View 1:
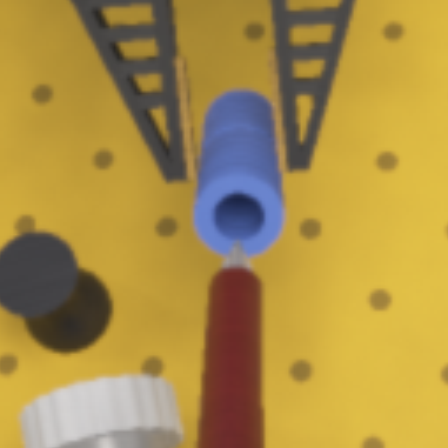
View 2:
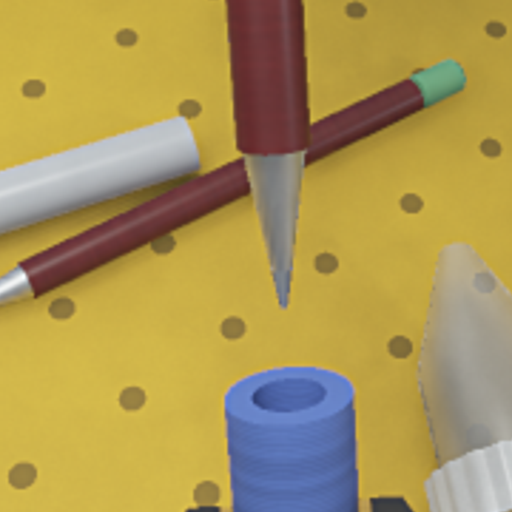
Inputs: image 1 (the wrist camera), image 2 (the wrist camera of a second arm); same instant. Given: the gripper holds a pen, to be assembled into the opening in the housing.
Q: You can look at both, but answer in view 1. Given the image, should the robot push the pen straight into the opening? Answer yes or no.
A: Yes. It's lined up and straight, so push it straight in.

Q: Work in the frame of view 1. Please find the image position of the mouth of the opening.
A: [238, 216]

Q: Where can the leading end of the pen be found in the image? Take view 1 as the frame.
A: [237, 241]

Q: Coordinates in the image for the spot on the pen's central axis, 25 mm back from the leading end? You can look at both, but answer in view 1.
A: [235, 309]

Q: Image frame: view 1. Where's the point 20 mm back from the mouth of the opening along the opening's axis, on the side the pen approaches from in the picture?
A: [237, 265]

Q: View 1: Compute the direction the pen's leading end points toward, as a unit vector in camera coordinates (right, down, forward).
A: [-0.08, -0.39, 0.92]

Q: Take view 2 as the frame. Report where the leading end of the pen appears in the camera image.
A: [284, 307]

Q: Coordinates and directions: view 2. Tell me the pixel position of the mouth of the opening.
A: [289, 394]

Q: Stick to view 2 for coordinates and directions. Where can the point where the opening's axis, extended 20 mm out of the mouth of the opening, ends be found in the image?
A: [278, 229]

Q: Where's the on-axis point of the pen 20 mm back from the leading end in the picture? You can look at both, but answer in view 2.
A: [273, 134]

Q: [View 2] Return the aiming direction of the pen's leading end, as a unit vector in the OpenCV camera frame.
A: [0.03, 0.96, 0.28]

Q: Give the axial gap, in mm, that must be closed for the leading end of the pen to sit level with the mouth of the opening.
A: 10.7 mm

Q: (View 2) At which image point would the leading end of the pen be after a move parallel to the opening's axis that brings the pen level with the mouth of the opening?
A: [289, 394]

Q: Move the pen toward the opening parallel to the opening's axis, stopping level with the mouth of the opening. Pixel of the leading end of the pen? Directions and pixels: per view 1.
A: [238, 216]
